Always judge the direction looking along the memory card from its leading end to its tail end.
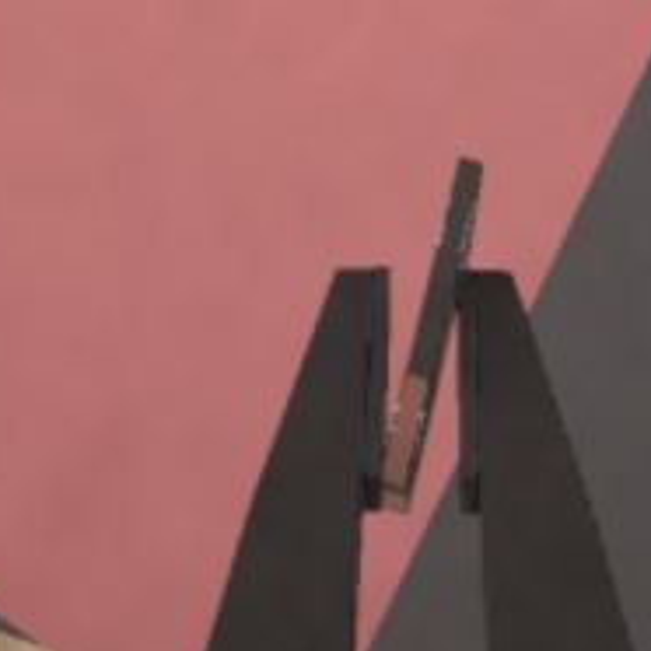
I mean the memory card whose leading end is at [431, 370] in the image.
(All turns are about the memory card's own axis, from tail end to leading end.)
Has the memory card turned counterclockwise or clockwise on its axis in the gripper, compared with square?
counterclockwise
